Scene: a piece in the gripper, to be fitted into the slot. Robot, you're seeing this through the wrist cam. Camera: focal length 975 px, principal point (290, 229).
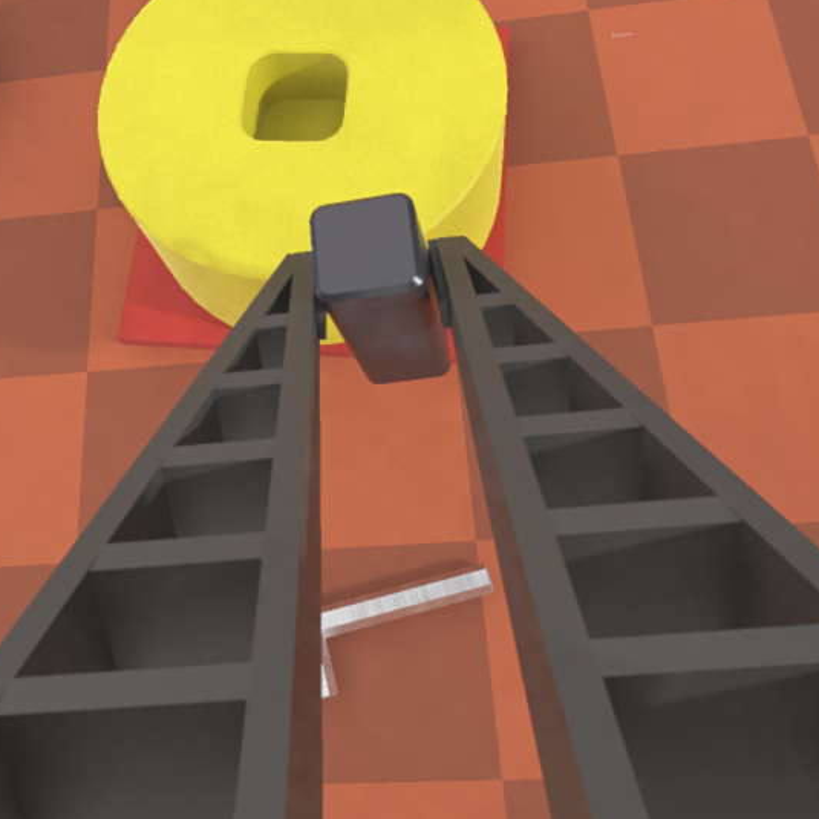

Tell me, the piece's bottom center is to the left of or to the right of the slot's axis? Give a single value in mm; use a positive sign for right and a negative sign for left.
9.3

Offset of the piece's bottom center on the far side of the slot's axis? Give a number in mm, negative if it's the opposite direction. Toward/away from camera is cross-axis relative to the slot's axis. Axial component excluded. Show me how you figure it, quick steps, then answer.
Bottom at (405, 341), slot at (294, 94)
Gap along the axis ≈ 4.3 mm
Pushed straight in, it lands at (406, 348)
Its miss has a component of 272.2 px to the near side
Scale that way ≈ 4.54 px/mm
Offset = 272.2 / 4.54 = 60.0 mm
So: -60.0

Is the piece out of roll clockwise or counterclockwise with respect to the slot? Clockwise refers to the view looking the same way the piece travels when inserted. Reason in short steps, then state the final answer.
Across its bottom, its midline runs from (368, 346) to (442, 335)
Matched to the slot, that would run from (368, 339) to (442, 342)
So it's rolled about 10° counterclockwise
So: counterclockwise

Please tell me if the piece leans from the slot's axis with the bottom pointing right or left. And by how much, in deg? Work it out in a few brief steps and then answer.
Bottom at (405, 341)
30 mm back along its center line: (379, 280)
If it were straight, that would be at (394, 277)
The difference has a component of 15.2 px left
At about 6.63 px/mm, that's 15.2 / 6.63 = 2.3 mm
Its top leans asin(2.3 / 30) = 4° that way, so its bottom points right
So: right, 4°
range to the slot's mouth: 20.7 cm
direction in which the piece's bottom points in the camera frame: [0.23, 0.41, 0.88]
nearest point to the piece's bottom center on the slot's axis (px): (290, 83)
